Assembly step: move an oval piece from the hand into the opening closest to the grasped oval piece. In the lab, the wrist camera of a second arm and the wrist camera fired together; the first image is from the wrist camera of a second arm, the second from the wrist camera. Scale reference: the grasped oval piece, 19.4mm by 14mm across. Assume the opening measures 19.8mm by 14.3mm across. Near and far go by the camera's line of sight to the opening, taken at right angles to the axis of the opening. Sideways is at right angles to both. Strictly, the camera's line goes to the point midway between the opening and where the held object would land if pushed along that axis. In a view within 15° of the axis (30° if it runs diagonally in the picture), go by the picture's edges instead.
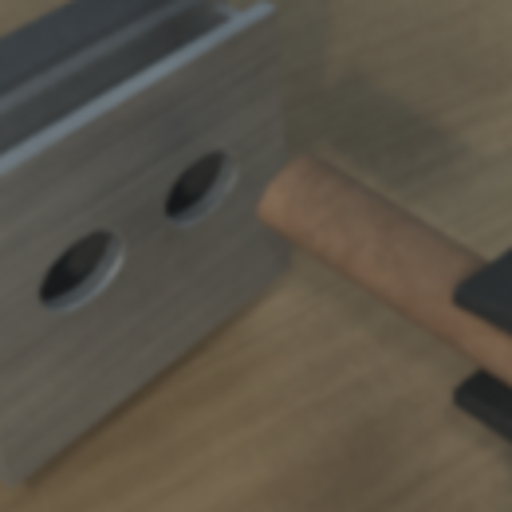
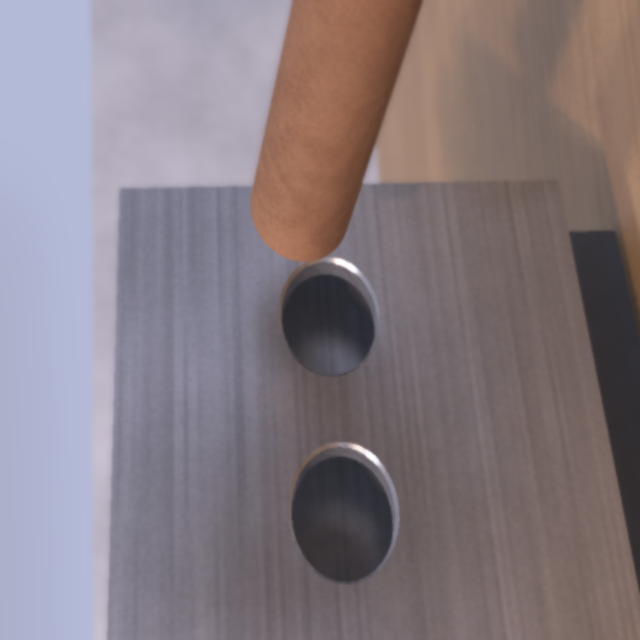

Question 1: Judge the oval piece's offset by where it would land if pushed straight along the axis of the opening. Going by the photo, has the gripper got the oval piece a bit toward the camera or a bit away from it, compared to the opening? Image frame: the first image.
A bit away from the camera, 1.7 mm.
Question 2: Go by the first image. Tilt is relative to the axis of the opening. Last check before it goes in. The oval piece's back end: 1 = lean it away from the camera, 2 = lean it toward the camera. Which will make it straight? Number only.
2
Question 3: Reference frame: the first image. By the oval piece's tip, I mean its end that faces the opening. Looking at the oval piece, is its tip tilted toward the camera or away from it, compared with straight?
toward
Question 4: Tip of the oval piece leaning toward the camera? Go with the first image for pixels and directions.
Yes
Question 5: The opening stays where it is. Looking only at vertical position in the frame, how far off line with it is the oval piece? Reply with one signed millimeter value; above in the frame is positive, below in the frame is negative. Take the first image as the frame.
+8.6 mm
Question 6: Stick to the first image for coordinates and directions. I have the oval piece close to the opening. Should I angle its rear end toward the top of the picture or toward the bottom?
Top
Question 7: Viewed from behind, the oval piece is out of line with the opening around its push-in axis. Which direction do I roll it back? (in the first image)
Counterclockwise
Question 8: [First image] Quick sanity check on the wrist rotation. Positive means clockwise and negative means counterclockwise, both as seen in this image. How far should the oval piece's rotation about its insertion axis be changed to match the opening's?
-5.3°
